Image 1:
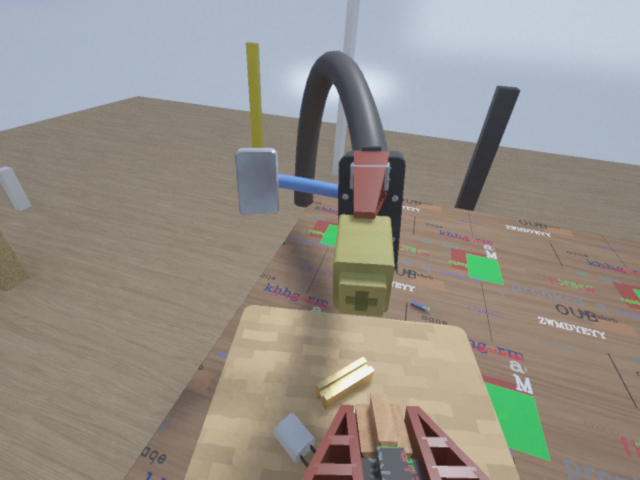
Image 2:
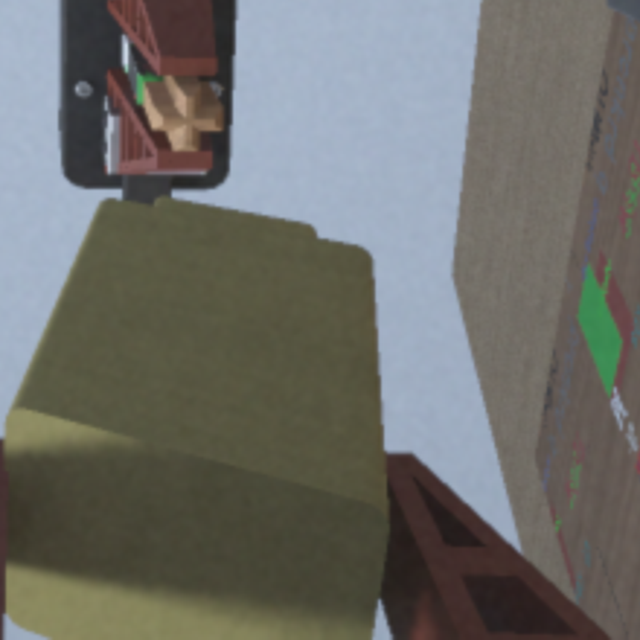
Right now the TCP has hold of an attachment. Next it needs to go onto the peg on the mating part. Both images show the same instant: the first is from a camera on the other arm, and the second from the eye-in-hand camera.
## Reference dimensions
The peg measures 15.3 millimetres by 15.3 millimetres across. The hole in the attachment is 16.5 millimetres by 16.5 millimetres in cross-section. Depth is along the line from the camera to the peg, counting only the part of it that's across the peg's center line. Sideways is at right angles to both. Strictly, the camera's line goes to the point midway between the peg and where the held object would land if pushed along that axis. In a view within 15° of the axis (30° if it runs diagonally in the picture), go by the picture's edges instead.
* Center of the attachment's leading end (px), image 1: (361, 301)
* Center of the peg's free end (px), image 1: (376, 405)
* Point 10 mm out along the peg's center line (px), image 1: (371, 382)
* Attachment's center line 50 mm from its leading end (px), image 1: (363, 240)
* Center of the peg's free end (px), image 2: (189, 121)
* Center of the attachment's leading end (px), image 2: (229, 276)
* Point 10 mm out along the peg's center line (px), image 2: (197, 139)
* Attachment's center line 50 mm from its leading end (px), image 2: (178, 568)
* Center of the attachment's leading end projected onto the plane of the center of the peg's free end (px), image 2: (171, 129)
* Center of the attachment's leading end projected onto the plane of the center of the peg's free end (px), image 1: (382, 397)
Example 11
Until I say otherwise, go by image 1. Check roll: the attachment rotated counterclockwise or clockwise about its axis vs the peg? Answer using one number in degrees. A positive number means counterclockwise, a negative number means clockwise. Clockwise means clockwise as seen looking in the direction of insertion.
-1.4
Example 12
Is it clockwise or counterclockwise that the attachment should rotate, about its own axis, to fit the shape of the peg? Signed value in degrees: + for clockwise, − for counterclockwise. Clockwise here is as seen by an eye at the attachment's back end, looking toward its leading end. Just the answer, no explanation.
-1.4
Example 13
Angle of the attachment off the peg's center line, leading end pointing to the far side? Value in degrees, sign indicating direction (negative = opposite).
15.8
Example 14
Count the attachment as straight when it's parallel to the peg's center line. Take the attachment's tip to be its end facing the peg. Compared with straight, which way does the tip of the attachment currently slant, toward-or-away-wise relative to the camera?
Away from the camera
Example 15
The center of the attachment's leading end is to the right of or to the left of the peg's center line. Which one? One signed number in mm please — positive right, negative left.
2.6
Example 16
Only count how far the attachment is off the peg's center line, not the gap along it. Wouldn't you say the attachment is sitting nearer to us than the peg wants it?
Yes
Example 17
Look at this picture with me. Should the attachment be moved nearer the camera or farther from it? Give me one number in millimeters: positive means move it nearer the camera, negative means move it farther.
-3.4 mm
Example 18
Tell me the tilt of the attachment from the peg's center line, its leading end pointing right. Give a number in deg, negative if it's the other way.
-10.5
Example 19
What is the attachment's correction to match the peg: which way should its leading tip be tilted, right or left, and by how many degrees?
Right, 10.5 degrees
